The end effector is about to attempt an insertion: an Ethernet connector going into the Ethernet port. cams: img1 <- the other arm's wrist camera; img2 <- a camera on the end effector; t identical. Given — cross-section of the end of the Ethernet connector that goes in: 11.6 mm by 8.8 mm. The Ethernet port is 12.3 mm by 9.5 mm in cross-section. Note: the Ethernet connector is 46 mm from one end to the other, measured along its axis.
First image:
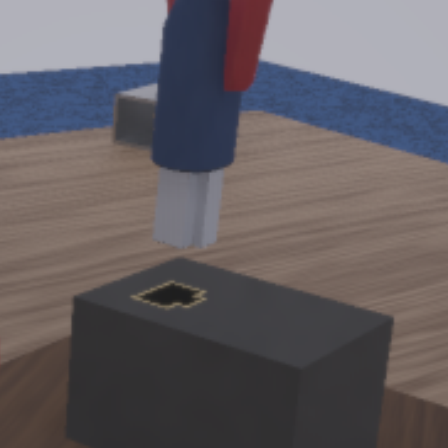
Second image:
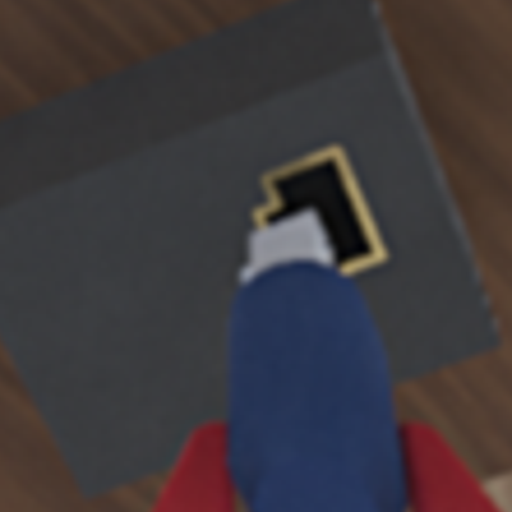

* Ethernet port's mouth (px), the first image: (169, 294)
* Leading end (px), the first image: (184, 238)
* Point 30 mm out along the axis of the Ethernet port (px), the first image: (181, 143)
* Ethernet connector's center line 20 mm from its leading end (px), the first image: (195, 135)
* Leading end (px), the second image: (303, 270)
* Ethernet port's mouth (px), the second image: (323, 217)
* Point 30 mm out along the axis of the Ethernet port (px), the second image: (344, 347)
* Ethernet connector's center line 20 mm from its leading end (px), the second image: (309, 365)
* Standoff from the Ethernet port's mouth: 12.1 mm
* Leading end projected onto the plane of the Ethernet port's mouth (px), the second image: (297, 222)
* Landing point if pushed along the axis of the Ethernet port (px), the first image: (179, 299)
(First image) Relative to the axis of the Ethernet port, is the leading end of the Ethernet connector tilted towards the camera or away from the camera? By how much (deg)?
0.8 degrees away
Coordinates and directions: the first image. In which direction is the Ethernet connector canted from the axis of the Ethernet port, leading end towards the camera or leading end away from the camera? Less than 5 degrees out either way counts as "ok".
ok
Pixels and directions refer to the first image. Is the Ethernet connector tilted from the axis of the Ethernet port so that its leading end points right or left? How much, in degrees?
1.3 degrees left
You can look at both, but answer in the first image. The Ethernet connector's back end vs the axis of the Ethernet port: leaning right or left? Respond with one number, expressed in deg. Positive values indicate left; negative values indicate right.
-1.3
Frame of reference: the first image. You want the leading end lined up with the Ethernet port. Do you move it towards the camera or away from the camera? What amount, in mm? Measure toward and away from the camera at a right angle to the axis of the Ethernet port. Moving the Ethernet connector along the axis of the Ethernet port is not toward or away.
1.9 mm away
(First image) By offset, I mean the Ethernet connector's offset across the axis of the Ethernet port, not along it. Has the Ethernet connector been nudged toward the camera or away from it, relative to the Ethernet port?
Toward it
